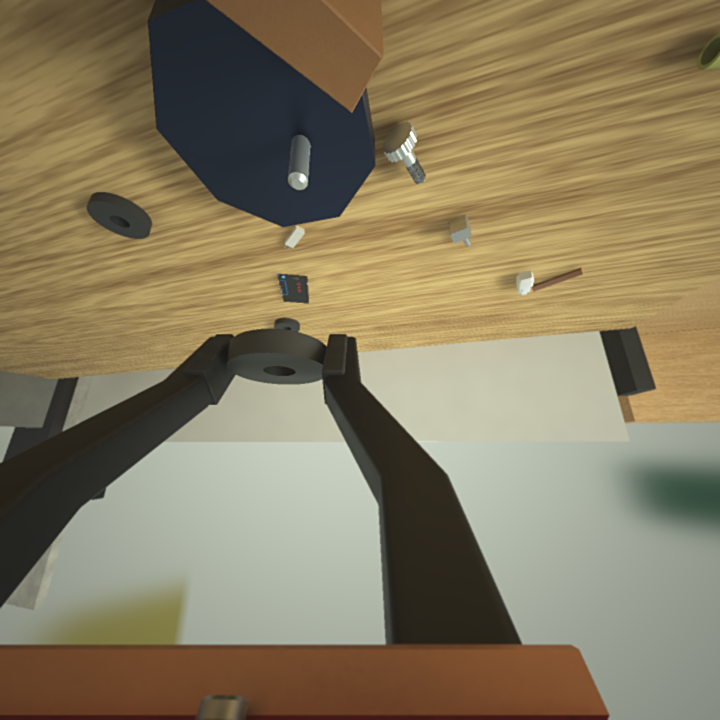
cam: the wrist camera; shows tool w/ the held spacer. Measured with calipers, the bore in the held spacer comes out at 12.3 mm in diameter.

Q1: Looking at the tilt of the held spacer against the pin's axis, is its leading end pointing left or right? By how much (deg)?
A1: 0°
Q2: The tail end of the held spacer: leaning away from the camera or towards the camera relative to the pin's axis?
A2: Towards
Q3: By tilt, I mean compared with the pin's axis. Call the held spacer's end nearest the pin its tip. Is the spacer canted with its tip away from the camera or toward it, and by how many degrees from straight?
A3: Tip away from the camera, 4°
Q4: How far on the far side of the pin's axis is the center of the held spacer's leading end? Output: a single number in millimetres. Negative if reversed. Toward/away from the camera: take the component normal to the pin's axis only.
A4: -0.8
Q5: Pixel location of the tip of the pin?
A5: [297, 184]
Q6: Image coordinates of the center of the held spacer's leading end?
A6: [281, 350]
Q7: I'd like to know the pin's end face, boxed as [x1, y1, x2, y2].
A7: [291, 179, 303, 189]
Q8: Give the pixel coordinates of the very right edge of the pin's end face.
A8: [303, 185]
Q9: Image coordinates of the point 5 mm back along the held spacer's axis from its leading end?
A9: [280, 361]
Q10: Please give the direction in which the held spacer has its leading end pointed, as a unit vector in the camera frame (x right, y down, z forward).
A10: [-0.01, -0.93, 0.36]
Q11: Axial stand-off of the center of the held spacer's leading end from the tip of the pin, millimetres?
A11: 88.0 mm
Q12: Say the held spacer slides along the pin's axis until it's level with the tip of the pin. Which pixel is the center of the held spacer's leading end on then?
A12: [296, 182]
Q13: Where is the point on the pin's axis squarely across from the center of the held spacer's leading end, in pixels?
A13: [282, 350]
